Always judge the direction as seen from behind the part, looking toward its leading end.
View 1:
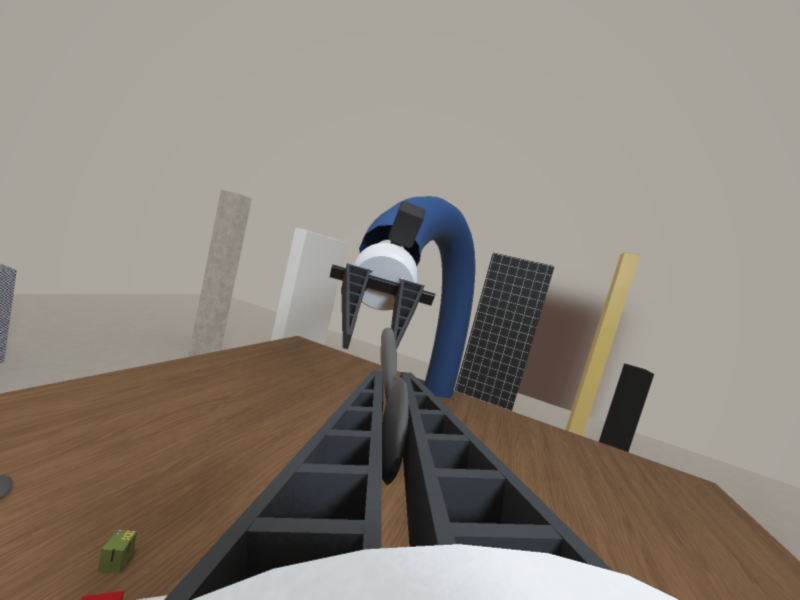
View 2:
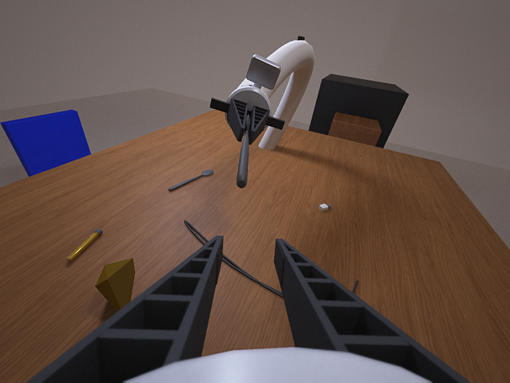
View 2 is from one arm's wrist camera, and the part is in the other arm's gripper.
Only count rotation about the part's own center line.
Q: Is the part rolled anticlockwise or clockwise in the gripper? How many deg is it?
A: clockwise, 9.9°
